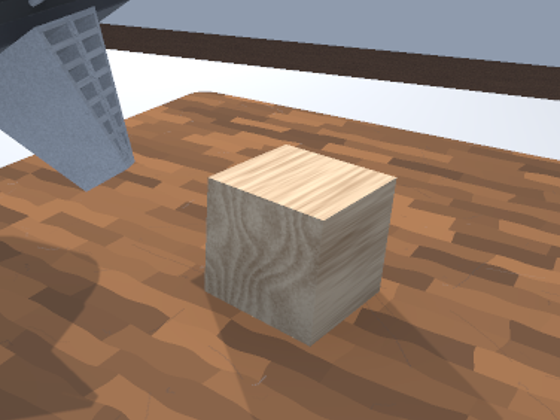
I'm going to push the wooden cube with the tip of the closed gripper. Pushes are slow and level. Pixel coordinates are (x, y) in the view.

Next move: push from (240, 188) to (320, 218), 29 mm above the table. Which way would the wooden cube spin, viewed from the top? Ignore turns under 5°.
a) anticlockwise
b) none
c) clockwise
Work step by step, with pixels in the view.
In the view, it goes mostly right.
The center of mass is at (296, 236).
The push's line passes above the center of mass.
Pushing right, above the center of mass, turns it clockwise.
Answer: c
